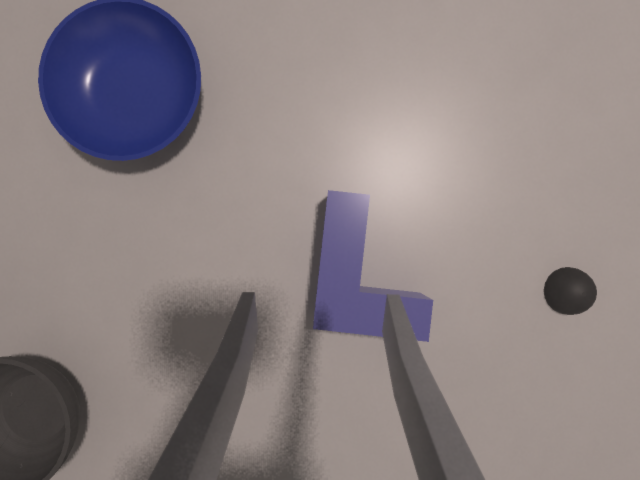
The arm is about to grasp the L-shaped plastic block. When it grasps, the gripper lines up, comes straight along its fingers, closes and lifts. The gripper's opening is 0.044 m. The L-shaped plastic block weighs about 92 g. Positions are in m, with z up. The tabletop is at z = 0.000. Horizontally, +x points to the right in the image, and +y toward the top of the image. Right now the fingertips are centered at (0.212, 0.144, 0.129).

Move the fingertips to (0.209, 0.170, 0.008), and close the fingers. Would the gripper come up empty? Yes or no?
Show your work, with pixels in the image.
Open fingertips: (284, 236) and (350, 237)
Their height above the table: 0.008 m
Way in: a finger hits the L-shaped plastic block at (359, 275).
Answer: Yes

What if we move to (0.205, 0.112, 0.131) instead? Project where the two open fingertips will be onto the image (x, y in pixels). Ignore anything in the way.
(236, 406) and (365, 408)

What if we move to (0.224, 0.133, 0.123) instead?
(294, 337) and (416, 339)

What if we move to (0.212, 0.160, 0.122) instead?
(259, 263) and (381, 265)

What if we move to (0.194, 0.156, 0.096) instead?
(229, 269) and (331, 270)

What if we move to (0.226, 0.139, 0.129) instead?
(297, 326) and (425, 328)

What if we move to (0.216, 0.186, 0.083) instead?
(283, 203) and (377, 204)

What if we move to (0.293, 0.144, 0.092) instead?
(454, 294) and (554, 296)
